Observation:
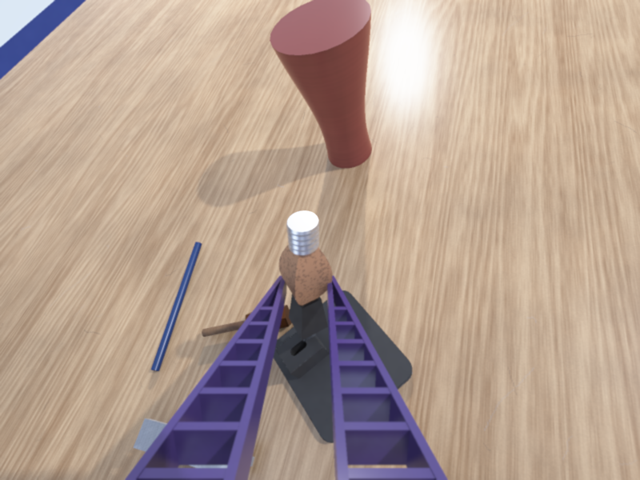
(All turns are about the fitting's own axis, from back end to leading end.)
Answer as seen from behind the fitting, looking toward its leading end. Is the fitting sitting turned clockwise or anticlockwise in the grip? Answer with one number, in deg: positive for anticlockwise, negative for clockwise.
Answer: +30
